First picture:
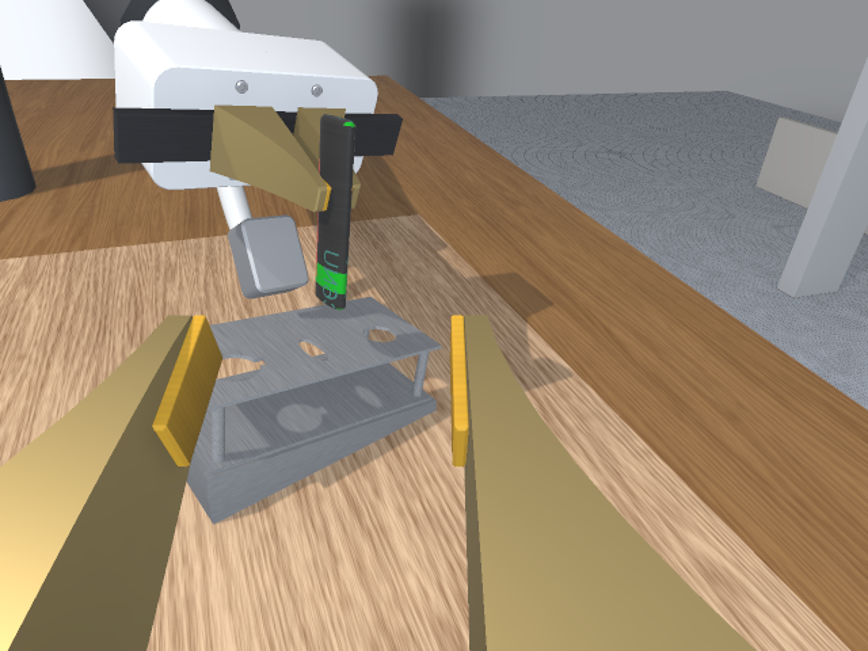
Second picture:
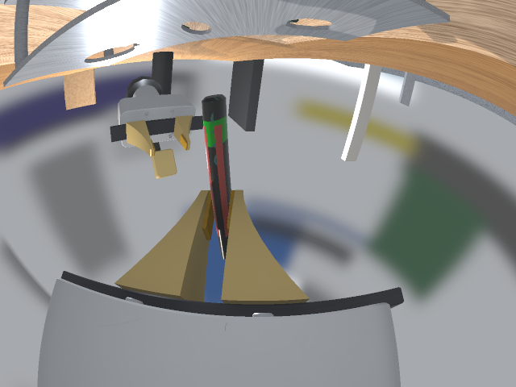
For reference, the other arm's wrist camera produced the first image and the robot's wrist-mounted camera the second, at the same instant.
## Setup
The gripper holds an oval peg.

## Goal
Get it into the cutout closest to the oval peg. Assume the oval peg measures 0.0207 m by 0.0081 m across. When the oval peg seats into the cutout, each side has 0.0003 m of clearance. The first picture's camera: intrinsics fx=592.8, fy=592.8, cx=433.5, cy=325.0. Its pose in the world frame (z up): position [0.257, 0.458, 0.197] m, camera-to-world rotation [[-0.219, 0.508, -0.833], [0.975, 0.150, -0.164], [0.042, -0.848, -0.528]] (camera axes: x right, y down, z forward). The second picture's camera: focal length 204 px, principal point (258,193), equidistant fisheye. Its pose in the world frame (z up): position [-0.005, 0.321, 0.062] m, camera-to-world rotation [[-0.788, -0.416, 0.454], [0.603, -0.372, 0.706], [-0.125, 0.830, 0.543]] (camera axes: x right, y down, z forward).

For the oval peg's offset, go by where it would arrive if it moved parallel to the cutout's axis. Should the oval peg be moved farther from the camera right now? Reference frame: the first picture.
Yes
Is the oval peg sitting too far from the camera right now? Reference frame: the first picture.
No
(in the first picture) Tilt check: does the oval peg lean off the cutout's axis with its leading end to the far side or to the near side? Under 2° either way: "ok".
ok
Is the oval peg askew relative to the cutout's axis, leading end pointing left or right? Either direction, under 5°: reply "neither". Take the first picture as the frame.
neither
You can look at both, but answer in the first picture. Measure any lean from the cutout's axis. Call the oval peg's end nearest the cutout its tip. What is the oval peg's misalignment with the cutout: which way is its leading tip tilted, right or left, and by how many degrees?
Right, 3 degrees
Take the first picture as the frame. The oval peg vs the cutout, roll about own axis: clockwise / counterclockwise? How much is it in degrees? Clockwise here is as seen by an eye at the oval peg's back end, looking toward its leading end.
0°
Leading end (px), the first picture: (330,302)
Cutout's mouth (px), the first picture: (313,349)
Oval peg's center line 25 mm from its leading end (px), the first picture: (332,246)
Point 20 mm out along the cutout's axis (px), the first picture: (316,309)
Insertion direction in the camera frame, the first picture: [-0.16, 0.89, 0.43]
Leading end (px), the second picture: (214,95)
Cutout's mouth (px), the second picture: (197,28)
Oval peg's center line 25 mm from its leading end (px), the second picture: (218,158)
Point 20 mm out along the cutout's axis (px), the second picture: (201,84)
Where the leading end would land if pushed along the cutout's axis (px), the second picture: (209,30)
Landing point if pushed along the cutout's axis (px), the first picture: (325,353)
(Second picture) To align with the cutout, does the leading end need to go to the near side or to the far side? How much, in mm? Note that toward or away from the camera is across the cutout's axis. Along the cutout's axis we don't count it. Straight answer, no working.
Near side, 4.2 mm
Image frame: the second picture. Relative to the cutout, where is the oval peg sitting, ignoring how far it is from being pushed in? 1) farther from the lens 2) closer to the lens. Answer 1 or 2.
1
